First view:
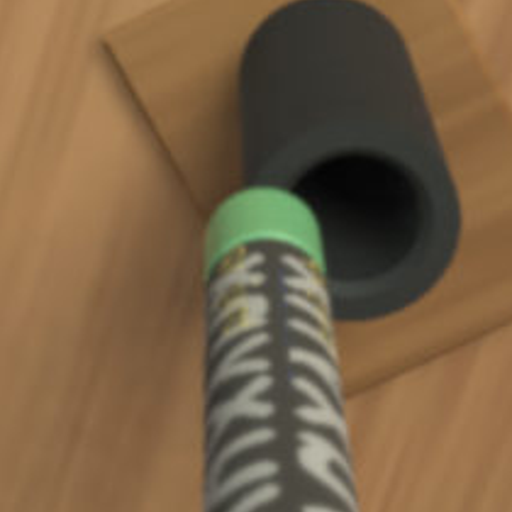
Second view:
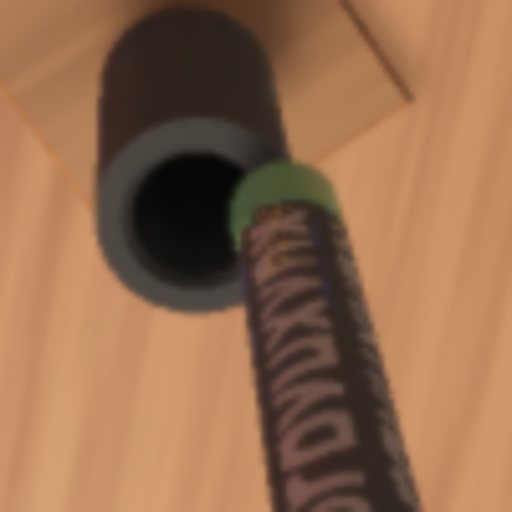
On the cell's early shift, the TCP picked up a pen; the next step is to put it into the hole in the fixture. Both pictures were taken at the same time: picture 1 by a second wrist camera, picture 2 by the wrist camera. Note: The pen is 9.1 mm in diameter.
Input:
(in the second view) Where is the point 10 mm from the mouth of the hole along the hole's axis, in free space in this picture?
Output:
x=202, y=263
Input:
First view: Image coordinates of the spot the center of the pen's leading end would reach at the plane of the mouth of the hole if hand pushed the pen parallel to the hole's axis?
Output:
x=261, y=229
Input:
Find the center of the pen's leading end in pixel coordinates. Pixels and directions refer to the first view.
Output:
x=262, y=235
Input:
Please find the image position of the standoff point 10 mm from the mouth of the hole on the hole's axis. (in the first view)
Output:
x=364, y=281
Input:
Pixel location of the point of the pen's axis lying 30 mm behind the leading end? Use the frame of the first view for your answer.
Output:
x=276, y=447
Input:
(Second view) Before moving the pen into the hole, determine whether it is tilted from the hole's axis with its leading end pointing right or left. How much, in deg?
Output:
0°
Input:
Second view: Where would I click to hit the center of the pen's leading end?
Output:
x=285, y=207
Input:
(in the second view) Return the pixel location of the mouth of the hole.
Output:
x=197, y=217
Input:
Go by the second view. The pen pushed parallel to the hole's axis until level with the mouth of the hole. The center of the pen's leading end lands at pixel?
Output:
x=284, y=202
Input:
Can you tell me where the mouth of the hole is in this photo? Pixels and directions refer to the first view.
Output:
x=353, y=223
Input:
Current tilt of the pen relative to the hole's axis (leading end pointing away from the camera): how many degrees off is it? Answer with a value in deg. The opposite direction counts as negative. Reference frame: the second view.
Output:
0
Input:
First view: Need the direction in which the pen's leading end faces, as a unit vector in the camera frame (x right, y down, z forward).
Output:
[-0.02, -0.24, 0.97]
